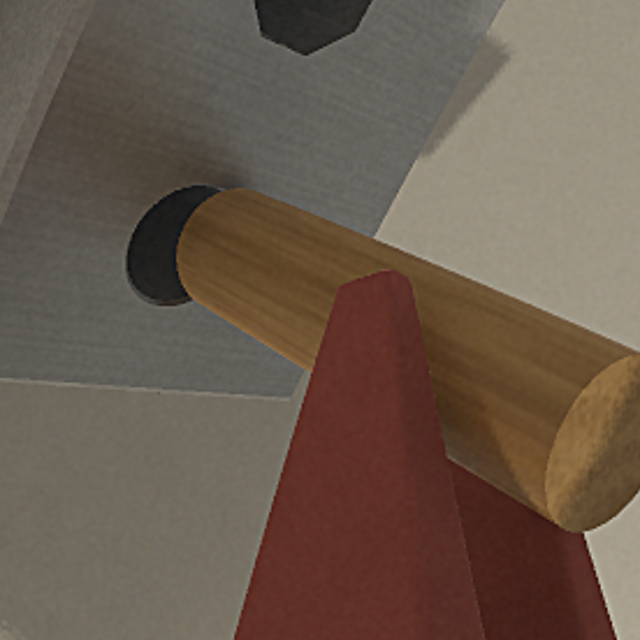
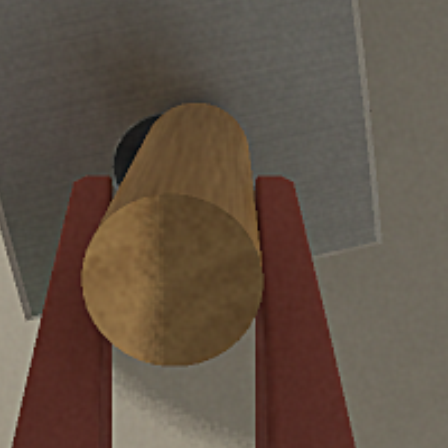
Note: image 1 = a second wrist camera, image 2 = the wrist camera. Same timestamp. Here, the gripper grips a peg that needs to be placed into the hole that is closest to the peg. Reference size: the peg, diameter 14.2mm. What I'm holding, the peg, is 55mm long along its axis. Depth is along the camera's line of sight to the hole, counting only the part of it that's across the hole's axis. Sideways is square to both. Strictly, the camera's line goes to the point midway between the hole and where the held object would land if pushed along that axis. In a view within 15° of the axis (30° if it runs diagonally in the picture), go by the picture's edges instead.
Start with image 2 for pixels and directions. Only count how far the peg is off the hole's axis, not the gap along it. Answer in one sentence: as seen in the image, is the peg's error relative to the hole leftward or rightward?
Its error is rightward.

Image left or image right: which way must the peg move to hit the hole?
Image left

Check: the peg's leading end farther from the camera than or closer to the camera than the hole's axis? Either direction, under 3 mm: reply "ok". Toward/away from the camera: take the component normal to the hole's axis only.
ok

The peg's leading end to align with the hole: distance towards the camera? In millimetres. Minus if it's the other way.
-1.1

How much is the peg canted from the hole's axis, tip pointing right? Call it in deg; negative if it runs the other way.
6

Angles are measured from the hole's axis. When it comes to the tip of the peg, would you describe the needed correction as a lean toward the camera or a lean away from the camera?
Toward

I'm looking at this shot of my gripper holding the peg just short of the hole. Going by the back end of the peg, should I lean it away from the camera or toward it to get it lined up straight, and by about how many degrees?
Away from the camera, 13°
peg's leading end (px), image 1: (232, 249)
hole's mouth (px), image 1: (186, 246)
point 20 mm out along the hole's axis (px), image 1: (287, 338)
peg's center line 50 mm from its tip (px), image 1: (560, 418)
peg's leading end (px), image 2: (196, 155)
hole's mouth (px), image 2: (166, 165)
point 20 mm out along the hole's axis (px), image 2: (186, 224)
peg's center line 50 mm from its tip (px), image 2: (175, 263)
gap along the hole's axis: 2.9 mm
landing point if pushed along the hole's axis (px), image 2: (193, 147)
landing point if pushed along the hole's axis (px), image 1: (219, 238)

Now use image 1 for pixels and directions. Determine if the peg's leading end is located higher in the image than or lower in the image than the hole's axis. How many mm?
higher, 3.2 mm

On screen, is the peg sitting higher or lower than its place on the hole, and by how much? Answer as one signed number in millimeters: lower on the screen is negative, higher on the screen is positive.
+3.2 mm

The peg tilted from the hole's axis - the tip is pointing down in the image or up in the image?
down
